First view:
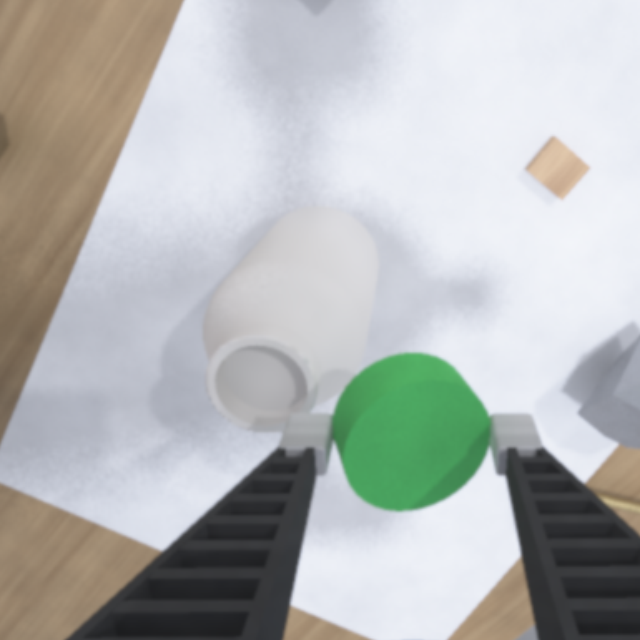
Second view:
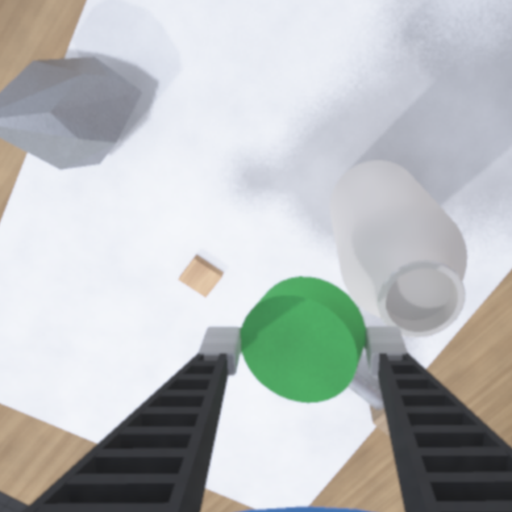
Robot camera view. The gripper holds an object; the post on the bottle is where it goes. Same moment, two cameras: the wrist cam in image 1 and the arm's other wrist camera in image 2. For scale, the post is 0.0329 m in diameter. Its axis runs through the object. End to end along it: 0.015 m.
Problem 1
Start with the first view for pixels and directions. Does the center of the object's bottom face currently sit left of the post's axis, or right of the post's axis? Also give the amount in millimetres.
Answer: right, 40.0 mm
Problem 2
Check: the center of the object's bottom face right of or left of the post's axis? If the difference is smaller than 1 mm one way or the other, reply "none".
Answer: right
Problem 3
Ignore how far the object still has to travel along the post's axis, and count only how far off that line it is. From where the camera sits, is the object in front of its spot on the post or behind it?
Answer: in front
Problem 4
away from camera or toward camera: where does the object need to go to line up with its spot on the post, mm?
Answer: away from camera, 11.8 mm
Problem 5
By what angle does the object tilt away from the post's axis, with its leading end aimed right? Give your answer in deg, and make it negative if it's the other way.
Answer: -17
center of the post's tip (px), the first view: (261, 386)
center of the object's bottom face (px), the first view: (402, 415)
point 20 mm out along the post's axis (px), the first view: (243, 424)
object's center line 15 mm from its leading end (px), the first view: (420, 448)
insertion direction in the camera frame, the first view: [-0.02, -0.39, 0.92]
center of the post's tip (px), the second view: (421, 301)
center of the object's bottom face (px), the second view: (310, 327)
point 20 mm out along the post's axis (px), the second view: (435, 329)
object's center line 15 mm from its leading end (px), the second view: (296, 351)
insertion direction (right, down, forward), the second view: [-0.02, -0.39, 0.92]
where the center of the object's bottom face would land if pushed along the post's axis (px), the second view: (309, 303)
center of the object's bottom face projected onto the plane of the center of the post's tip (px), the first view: (403, 384)
